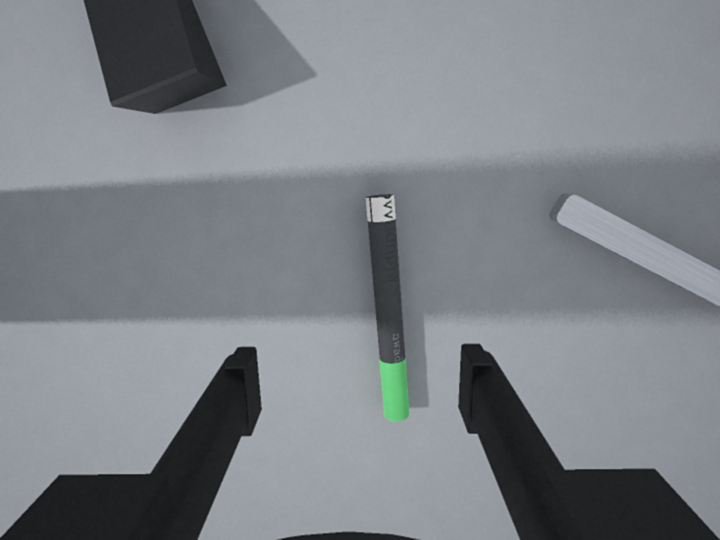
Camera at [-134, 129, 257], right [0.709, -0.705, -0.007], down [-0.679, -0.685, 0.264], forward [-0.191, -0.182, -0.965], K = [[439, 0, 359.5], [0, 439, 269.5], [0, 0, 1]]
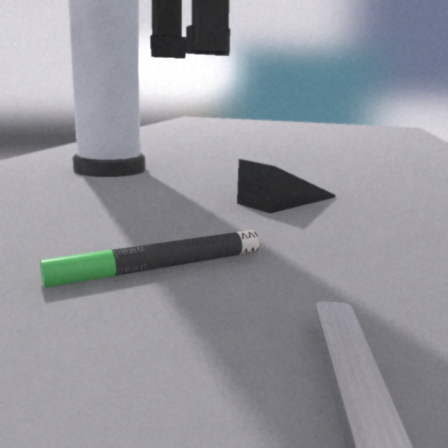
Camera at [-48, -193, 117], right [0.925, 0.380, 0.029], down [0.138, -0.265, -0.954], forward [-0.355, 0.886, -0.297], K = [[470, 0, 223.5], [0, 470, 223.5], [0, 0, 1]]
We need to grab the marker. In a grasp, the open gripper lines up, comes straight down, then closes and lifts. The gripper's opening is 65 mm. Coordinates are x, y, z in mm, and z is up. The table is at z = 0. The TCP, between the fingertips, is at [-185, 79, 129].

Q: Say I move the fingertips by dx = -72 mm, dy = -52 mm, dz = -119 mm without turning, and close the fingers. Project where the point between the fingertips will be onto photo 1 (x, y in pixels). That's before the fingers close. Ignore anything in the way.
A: [338, 408]

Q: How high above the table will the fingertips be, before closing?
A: 10 mm

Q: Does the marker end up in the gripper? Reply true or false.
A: false
